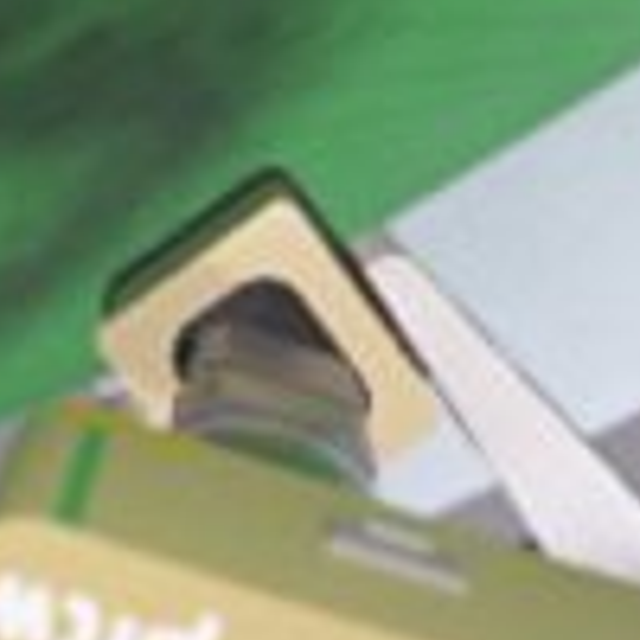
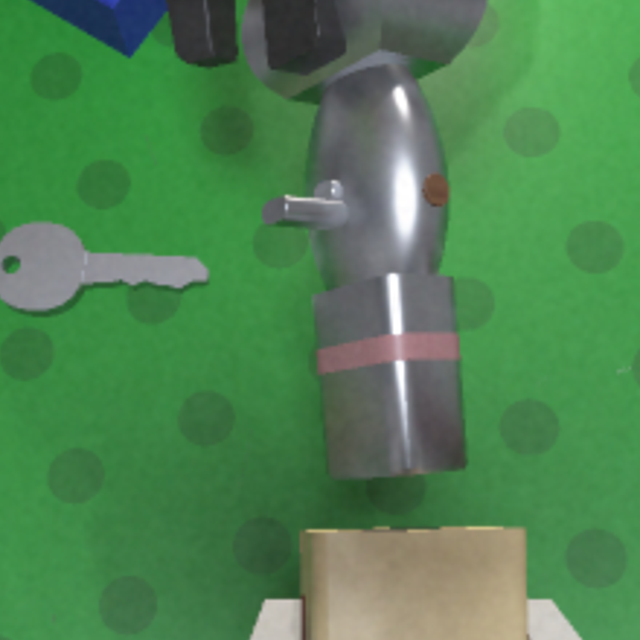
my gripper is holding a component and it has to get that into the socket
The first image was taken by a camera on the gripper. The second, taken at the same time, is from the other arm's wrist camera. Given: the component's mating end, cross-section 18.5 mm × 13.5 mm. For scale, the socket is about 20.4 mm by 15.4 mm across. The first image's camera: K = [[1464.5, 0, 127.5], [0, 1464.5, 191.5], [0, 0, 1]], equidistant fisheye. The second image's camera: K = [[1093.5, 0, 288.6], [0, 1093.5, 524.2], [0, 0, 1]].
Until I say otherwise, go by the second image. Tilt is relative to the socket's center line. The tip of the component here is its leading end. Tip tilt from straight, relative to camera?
3.3° away from the camera.
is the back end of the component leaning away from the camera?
no
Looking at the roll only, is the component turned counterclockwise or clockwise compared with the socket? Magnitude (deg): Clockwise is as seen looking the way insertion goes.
counterclockwise, 34.3°
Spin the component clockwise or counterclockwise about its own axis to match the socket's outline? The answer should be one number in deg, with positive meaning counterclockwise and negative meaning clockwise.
-34.3
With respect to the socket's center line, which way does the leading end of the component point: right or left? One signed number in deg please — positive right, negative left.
+3.3
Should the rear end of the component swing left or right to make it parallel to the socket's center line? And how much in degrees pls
right, 3.3°
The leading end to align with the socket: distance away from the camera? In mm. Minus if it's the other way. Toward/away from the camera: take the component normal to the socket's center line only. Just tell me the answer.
0
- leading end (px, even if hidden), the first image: (266, 396)
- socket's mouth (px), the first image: (271, 380)
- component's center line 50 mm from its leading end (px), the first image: (267, 601)
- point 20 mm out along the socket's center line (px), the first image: (277, 425)
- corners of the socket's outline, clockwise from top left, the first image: (162, 348), (273, 267), (379, 411), (268, 489)
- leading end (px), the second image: (396, 475)
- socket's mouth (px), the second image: (402, 529)
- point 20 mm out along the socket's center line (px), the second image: (399, 383)
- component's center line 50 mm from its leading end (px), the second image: (367, 106)
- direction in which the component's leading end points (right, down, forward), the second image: [0.08, 0.99, 0.06]
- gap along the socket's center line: 7 mm
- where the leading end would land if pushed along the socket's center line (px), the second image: (397, 529)
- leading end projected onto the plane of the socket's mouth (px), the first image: (264, 380)
